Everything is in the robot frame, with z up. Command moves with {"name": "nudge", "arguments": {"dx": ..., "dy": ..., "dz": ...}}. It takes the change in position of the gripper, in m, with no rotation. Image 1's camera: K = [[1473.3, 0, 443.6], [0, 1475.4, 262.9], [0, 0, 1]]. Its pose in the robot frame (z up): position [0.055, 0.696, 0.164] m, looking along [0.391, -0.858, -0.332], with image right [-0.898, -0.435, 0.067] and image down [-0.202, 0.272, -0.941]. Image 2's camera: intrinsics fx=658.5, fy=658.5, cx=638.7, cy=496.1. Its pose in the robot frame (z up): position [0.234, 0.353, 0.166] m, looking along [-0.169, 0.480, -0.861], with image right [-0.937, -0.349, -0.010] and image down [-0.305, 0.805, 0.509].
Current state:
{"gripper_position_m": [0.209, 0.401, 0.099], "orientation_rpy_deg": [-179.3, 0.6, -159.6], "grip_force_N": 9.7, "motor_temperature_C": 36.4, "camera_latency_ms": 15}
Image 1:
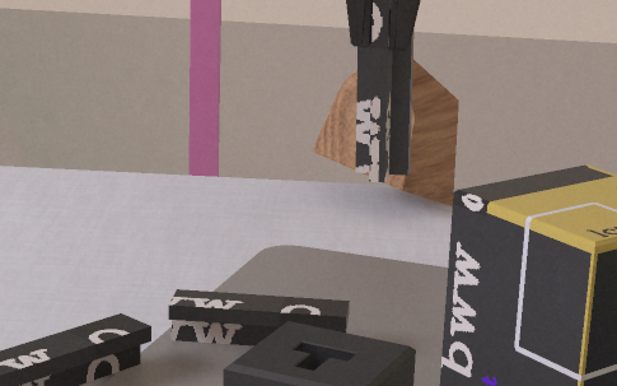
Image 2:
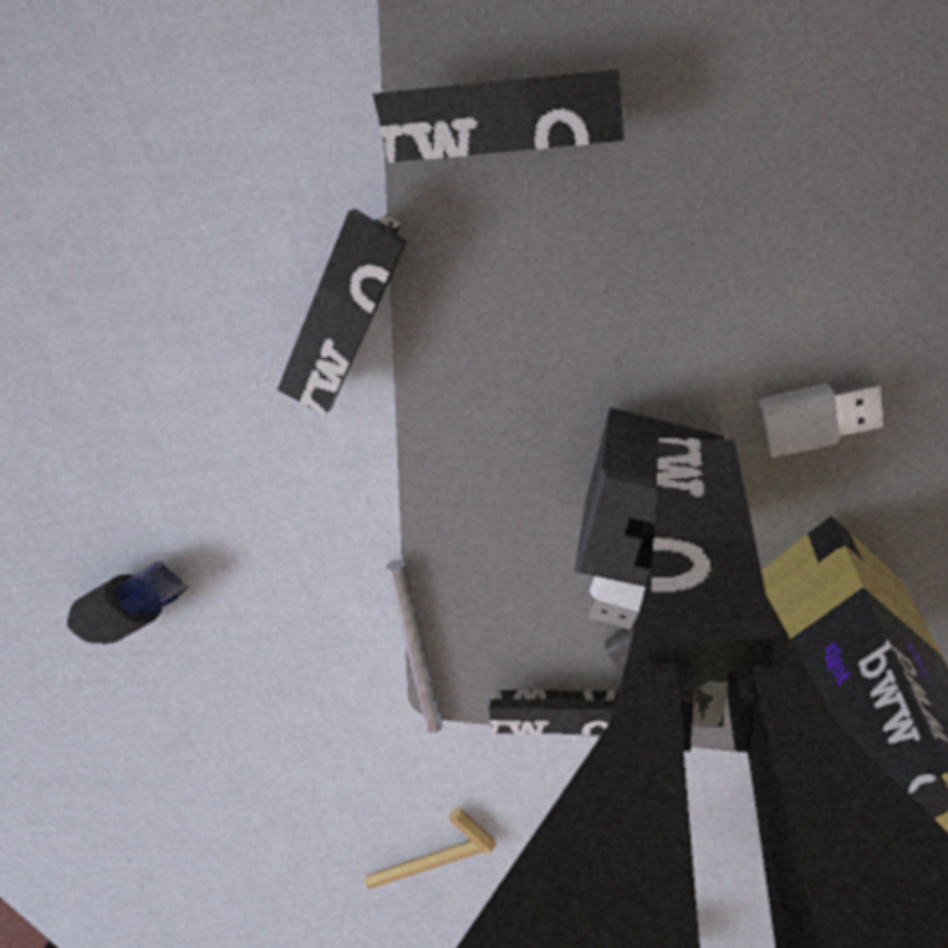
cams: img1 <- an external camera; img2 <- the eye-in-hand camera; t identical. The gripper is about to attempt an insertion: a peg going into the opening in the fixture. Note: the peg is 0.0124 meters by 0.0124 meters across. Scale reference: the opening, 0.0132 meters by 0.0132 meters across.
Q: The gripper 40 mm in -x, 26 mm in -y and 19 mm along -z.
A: {"name": "nudge", "arguments": {"dx": -0.040, "dy": -0.026, "dz": -0.019}}

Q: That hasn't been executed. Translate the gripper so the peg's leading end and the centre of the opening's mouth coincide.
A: {"name": "nudge", "arguments": {"dx": -0.006, "dy": 0.037, "dz": -0.031}}

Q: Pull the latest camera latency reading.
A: 15 ms
